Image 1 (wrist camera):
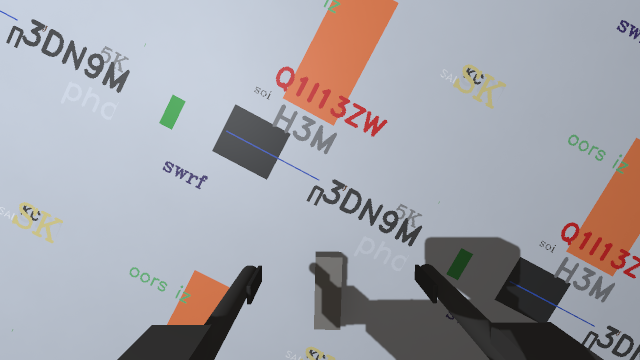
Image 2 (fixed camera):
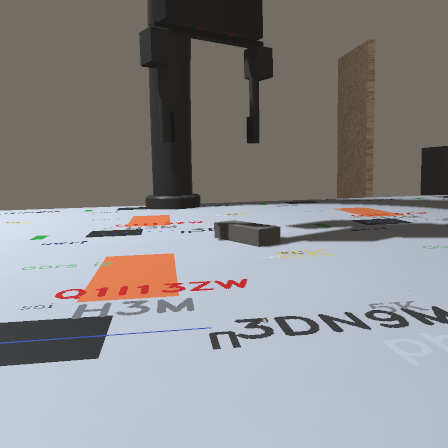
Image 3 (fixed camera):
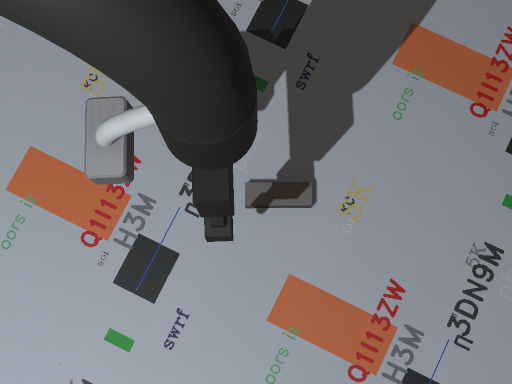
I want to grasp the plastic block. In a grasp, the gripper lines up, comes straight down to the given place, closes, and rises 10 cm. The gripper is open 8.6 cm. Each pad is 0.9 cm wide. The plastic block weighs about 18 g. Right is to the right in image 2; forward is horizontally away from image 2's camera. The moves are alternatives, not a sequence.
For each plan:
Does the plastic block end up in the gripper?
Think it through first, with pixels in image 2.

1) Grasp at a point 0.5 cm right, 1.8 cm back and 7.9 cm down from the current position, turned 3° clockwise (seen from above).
Open fingertips: [179, 234] and [259, 225]
Their height above the table: 0.7 cm
Way in: clear.
The fingers overlap it by 0.7 cm from their tips.
Width at the pads: 2.2 cm
Once gripped, the pads press on it head-on.
Weight: about 18 g
Center of mass: [245, 232], 3.0 cm horizontally from the middle of where it's gripped
The pads can hold that.
Answer: Yes.

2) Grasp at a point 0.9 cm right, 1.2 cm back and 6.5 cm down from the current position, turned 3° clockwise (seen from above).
Open fingertips: [184, 217] and [262, 209]
Their height above the table: 2.1 cm
Way in: clear.
Between the pads: nothing. They close 0.7 cm short of it.
Answer: No.

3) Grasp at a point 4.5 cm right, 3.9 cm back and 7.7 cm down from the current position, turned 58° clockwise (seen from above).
Open fingertips: [220, 228] and [317, 231]
Their height above the table: 0.8 cm
Way in: a finger hits the plastic block at [217, 222].
Answer: No.

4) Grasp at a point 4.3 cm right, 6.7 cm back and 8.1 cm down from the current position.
Open fingertips: [224, 246] and [305, 234]
Their height above the table: 0.4 cm
Way in: clear.
The fingers overlap it by 1.0 cm from their tips.
Width at the pads: 2.2 cm
Once gripped, the pads press on it head-on.
Weight: about 18 g
Center of mass: [245, 232], 3.0 cm horizontally from the middle of where it's gripped
The pads can hold that.
Answer: Yes.

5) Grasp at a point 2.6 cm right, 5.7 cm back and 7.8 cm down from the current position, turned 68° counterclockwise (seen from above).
Open fingertips: [232, 228] and [264, 243]
Their height above the table: 0.7 cm
Way in: a finger hits the plastic block at [227, 221].
Answer: No.
